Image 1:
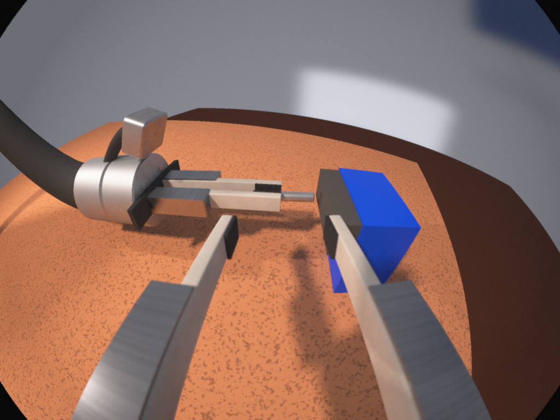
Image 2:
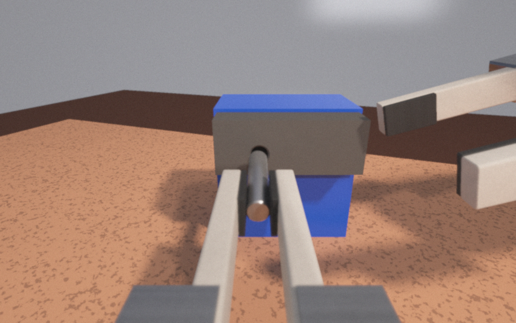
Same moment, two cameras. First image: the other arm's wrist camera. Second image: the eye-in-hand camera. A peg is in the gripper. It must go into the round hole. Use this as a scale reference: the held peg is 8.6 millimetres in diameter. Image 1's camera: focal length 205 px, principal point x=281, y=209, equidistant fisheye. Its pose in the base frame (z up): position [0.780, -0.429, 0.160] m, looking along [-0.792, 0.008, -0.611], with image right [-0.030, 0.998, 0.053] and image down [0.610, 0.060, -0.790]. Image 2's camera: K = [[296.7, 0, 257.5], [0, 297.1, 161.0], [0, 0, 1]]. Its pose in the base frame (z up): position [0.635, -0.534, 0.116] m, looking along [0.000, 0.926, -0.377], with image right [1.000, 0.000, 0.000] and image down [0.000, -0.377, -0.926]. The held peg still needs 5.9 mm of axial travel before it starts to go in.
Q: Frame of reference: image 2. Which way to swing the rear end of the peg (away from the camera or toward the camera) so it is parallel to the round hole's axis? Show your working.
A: Tip at x=258, y=158
30 mm back along its center line: x=258, y=189
If it were straight, that would be at x=258, y=187
The difference has a component of 2.7 px away from the camera
At about 2.29 px/mm, that's 2.7 / 2.29 = 1.2 mm
Its rear end leans asin(1.2 / 30) = 2° that way, so its tip points toward the camera
=> Toward
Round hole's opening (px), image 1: x=320, y=198
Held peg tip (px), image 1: x=313, y=197
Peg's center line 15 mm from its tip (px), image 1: x=296, y=196
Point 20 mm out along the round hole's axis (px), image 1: x=297, y=197
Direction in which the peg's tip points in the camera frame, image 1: [1.00, 0.03, -0.02]
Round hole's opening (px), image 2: x=259, y=155
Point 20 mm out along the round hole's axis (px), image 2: x=259, y=171
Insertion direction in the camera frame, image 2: [0.00, -0.38, 0.93]
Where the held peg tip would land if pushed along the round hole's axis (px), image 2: x=258, y=154
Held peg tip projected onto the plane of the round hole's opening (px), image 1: x=320, y=197
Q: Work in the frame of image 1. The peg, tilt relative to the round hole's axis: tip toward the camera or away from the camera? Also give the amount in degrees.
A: Toward, 1°
